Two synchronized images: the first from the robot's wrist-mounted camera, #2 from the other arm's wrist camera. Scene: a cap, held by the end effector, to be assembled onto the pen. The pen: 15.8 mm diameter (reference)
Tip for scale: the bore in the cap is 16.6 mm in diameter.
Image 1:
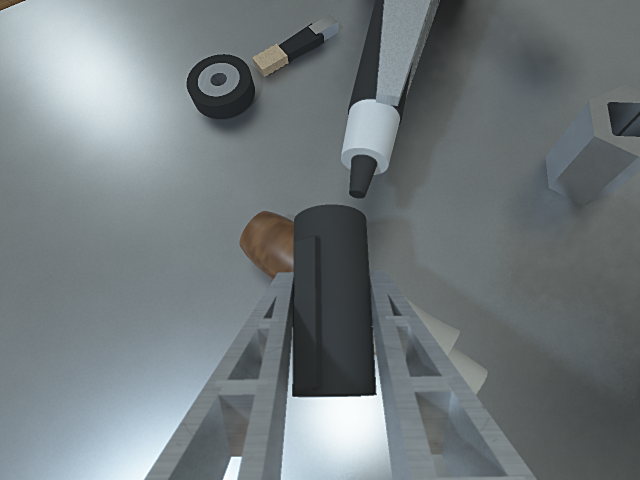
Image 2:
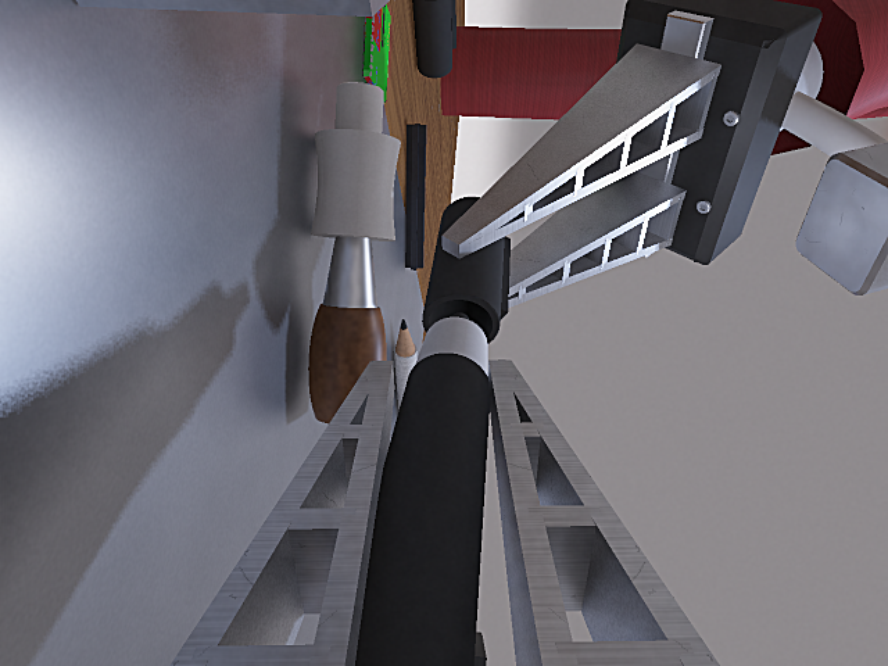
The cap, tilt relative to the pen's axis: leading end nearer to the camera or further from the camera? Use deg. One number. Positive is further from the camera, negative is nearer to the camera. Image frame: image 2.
14
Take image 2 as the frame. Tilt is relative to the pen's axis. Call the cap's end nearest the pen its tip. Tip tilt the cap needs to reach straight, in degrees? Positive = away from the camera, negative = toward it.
-14°
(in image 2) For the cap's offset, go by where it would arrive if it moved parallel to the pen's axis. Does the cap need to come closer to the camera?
Yes.
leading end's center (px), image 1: (330, 220)
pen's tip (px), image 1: (357, 194)
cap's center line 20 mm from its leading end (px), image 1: (331, 289)
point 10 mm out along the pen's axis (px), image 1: (350, 225)
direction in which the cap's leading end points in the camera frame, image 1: [-0.01, -0.93, 0.38]
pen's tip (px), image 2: (459, 321)
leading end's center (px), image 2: (460, 324)
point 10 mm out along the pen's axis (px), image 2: (462, 302)
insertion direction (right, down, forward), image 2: [-0.10, 0.50, -0.86]
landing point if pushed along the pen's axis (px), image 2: (457, 342)
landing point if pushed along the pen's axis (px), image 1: (336, 191)
